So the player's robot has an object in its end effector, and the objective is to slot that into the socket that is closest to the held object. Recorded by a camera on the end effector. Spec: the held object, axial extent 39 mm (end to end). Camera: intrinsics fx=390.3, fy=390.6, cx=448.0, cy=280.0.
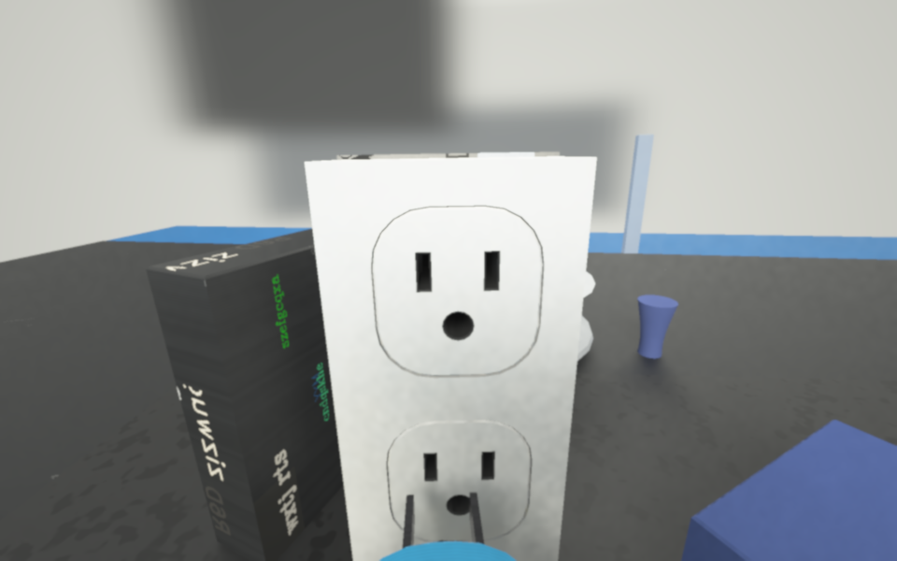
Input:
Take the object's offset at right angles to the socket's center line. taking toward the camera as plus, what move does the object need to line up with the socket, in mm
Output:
+2 mm
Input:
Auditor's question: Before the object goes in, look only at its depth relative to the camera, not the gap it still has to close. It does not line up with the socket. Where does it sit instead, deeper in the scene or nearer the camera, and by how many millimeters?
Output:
Deeper in the scene, 2 mm
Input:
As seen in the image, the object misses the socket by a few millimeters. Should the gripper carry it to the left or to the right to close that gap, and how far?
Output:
To the right, 4 mm
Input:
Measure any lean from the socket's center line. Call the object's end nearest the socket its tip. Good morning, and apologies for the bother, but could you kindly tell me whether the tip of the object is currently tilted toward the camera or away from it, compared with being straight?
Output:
Away
